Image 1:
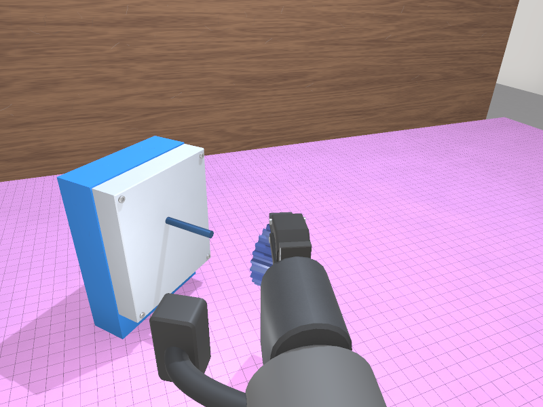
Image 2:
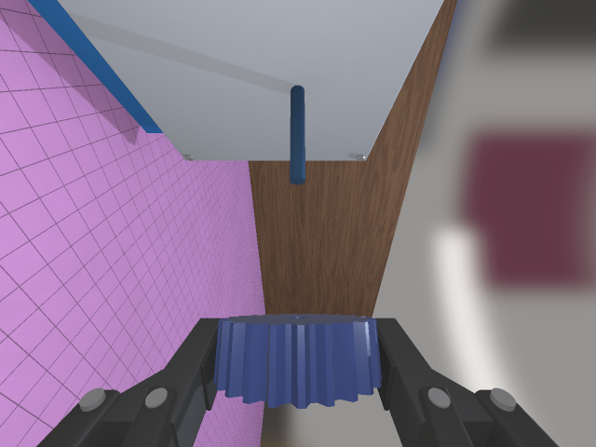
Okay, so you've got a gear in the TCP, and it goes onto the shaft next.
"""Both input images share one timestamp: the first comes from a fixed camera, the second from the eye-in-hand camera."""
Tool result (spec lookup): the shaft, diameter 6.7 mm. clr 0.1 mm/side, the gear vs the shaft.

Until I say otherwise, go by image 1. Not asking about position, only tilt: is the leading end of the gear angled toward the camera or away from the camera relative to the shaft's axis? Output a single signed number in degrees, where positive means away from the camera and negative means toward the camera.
0

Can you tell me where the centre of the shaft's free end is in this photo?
(211, 234)

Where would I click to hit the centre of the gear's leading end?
(266, 252)

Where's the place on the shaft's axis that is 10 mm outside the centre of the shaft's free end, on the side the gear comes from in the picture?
(221, 237)

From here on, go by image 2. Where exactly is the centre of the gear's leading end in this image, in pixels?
(297, 317)

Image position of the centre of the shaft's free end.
(297, 181)

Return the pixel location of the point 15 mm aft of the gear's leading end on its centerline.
(297, 365)

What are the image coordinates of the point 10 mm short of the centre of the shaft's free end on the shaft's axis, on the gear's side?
(297, 203)

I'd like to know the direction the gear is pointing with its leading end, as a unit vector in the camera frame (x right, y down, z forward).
[0.00, -0.96, 0.29]

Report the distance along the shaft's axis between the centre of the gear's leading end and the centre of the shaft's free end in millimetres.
54 mm

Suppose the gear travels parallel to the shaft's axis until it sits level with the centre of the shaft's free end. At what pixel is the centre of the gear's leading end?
(297, 181)

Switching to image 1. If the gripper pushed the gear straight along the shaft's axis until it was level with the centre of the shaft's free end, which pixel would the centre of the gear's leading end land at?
(211, 234)

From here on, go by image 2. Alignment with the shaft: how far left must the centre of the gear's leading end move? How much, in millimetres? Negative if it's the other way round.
0
